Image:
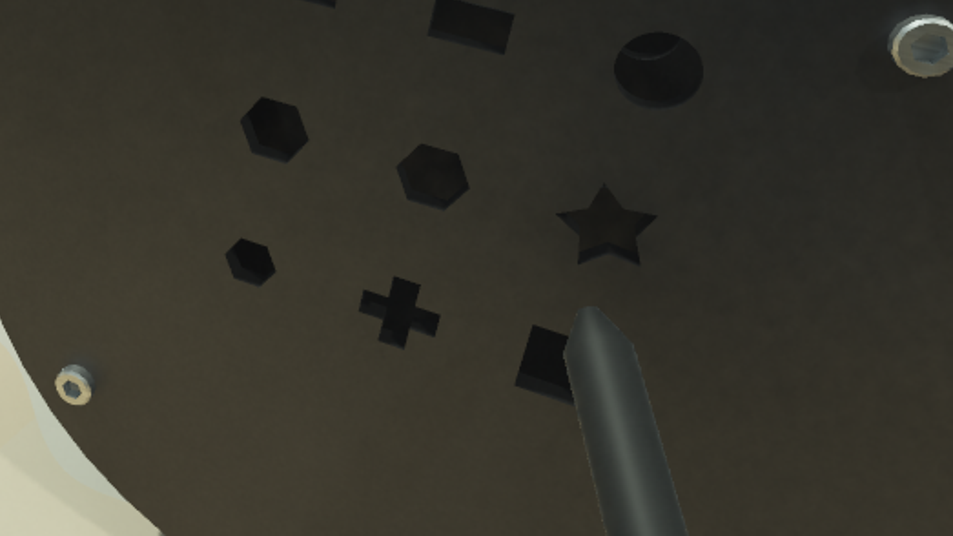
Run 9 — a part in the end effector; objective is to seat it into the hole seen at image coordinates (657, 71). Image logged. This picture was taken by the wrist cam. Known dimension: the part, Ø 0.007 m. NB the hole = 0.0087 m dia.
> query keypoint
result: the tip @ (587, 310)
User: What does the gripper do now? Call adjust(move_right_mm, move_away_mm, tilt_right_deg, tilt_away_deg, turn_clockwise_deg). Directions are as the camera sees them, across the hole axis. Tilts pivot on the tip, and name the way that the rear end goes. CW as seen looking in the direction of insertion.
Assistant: adjust(9.4, -23.3, -10, -37, 0)
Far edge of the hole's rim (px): (661, 110)
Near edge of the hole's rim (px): (654, 32)
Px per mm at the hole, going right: 10.3
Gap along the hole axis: 8.0 mm
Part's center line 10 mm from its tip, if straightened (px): (589, 369)
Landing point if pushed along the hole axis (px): (587, 271)
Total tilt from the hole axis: 38°
